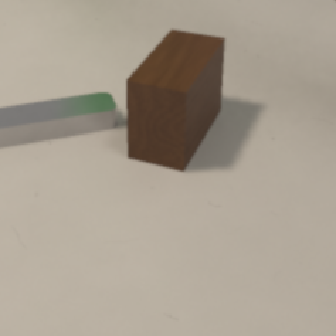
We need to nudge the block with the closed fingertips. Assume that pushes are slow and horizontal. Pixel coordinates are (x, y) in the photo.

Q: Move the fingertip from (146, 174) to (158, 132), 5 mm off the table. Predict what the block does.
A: It slides, and turns clockwise by about 15° (seen from above).
